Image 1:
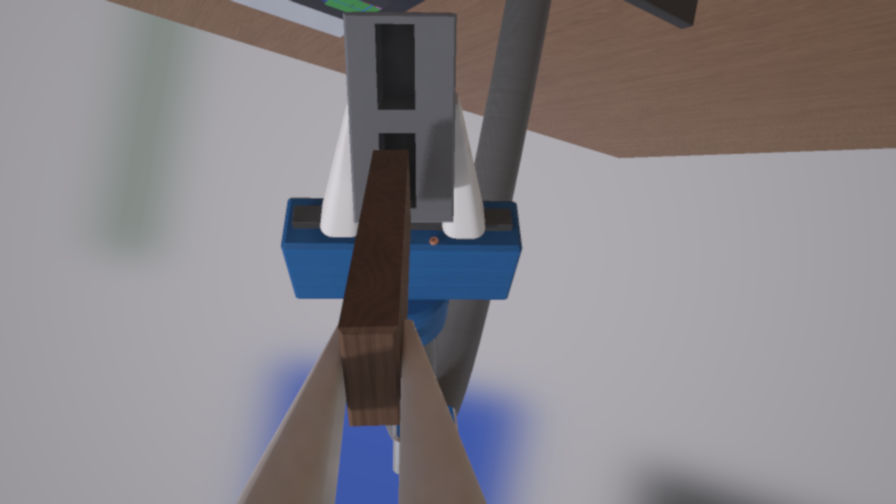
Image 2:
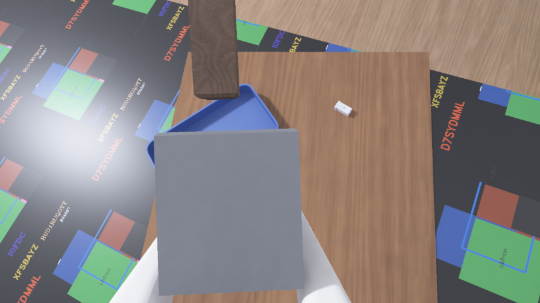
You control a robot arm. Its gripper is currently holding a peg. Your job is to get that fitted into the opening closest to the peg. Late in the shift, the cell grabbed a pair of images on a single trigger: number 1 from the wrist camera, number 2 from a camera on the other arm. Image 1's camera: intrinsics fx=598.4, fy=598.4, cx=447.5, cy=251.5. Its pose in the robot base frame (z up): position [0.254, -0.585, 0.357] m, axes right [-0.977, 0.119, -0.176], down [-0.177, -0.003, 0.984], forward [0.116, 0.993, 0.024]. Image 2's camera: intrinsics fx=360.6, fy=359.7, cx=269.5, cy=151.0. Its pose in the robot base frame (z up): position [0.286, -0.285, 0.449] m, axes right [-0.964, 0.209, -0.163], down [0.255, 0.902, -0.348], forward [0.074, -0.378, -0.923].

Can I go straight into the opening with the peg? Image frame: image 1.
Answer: No. Swing the peg's back end 8 degrees closer to the camera, pivoting on its tip. Shift the peg 1.3 mm right and 2.4 mm closer to the camera. Then guide it straight in.
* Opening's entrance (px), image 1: [397, 171]
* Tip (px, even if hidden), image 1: [392, 185]
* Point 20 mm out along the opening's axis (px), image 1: [396, 185]
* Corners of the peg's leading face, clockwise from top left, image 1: [376, 152], [405, 151], [407, 216], [380, 217]
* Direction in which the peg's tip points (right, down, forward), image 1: [-0.04, -0.50, 0.86]
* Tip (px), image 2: [219, 98]
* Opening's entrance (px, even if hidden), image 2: [226, 134]
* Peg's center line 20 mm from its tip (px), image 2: [216, 40]
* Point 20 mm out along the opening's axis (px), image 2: [224, 79]
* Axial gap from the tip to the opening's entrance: 12.8 mm
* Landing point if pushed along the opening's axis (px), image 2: [220, 134]
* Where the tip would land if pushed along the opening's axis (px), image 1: [393, 176]

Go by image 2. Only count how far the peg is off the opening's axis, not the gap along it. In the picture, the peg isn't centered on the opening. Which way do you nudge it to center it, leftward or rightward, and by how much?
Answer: Rightward, 1.8 mm

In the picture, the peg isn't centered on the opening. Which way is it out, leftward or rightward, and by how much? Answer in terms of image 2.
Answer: Leftward, 1.8 mm
